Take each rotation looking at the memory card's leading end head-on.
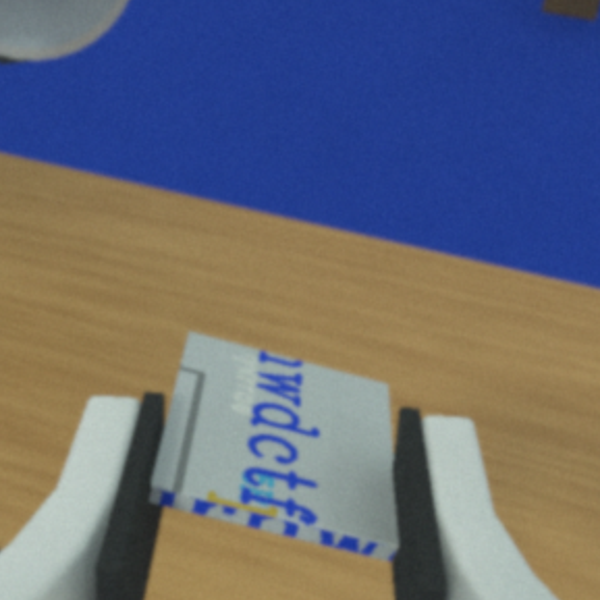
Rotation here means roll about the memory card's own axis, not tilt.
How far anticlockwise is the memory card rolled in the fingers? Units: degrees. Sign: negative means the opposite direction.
12
